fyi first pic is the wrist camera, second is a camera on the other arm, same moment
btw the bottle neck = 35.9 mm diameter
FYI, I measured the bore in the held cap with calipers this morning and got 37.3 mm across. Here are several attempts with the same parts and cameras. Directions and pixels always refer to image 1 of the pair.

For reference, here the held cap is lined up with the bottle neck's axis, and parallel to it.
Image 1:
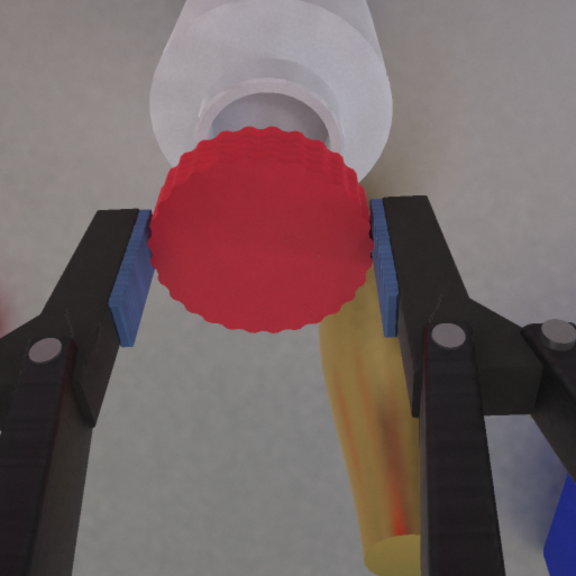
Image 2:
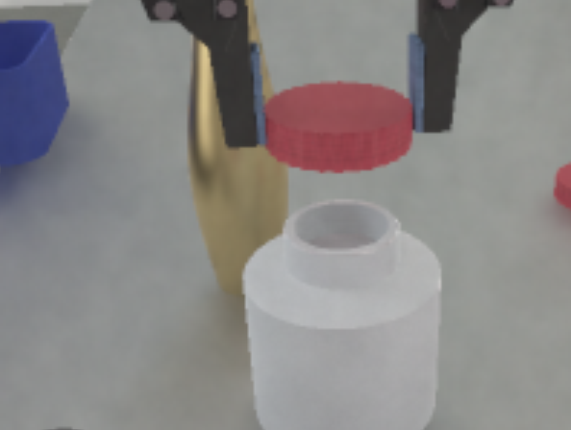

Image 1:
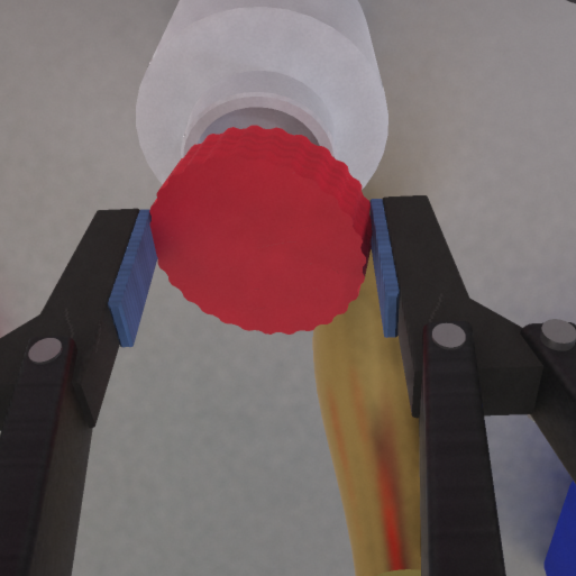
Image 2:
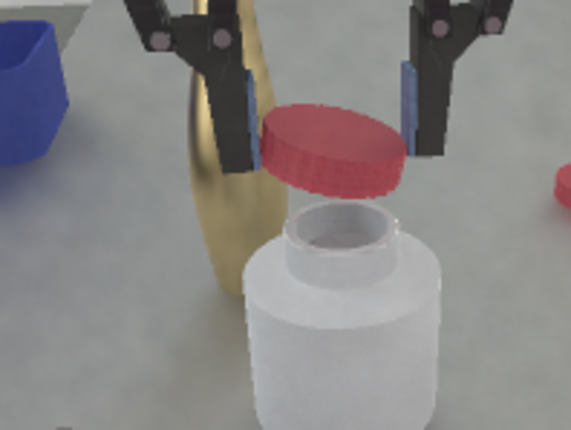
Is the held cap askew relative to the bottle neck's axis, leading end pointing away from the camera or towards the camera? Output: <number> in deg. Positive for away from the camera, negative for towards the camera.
-1
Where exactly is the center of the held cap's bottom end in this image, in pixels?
[269, 218]
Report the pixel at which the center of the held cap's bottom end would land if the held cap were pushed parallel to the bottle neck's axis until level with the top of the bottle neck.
[272, 165]
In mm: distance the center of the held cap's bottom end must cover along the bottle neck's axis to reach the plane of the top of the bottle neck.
20.0 mm

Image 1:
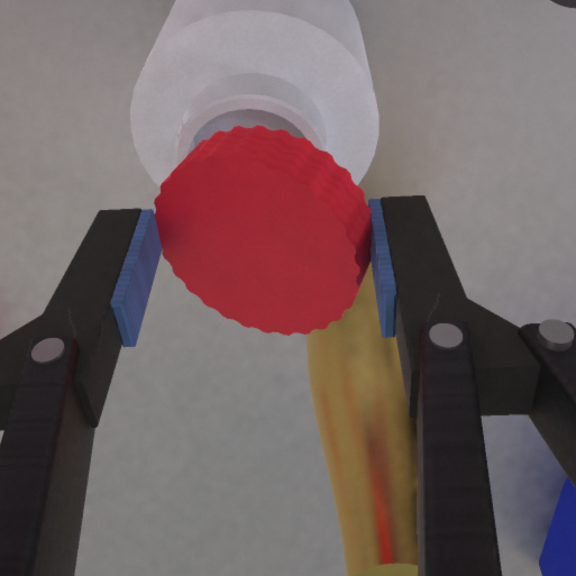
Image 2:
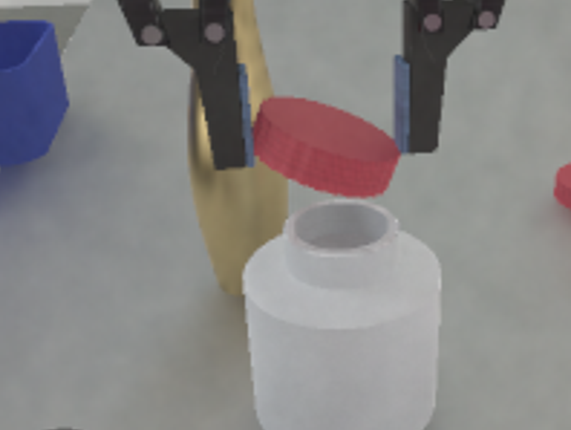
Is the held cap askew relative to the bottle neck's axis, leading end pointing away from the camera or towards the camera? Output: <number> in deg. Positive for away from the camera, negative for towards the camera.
-4
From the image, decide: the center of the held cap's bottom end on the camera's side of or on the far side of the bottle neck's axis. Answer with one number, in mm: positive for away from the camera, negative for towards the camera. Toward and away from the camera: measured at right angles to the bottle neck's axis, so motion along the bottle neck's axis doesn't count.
-2.0
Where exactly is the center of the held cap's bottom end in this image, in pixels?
[273, 218]
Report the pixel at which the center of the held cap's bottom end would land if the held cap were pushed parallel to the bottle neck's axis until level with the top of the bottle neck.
[276, 160]
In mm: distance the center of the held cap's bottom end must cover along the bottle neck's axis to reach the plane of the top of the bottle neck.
22.1 mm

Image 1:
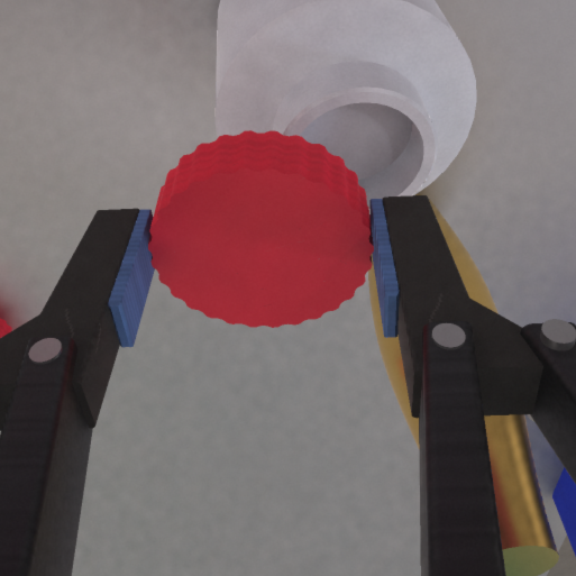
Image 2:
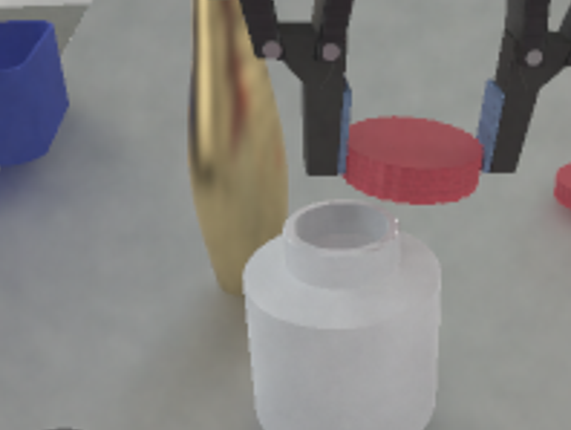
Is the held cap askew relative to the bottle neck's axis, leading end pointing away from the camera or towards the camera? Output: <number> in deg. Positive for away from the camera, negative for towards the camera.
0
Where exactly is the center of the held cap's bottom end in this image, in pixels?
[263, 216]
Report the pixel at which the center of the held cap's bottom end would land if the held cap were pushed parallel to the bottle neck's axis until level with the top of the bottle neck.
[260, 172]
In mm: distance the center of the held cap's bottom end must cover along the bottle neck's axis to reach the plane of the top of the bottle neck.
14.7 mm

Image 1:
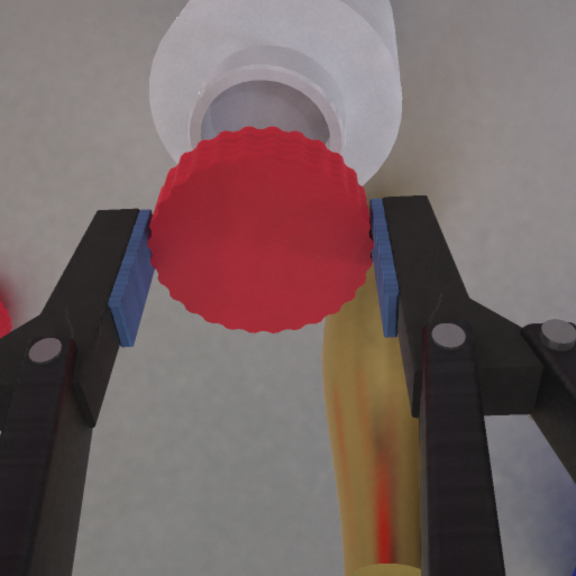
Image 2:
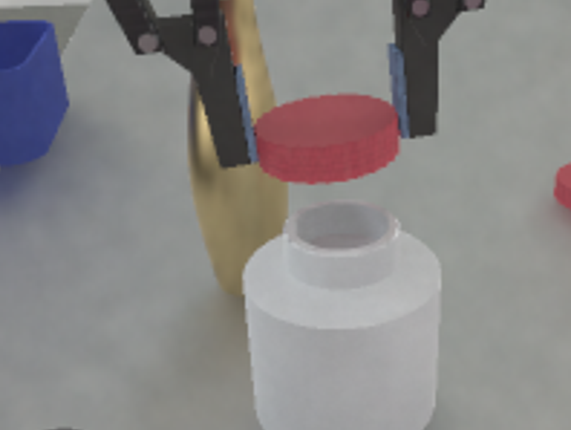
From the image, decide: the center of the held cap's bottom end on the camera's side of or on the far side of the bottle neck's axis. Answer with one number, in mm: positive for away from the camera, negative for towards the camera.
5.2
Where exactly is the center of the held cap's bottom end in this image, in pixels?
[263, 218]
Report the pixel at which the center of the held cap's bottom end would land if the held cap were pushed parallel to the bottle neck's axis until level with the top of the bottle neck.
[275, 163]
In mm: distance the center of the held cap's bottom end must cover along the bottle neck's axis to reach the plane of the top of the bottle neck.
21.6 mm
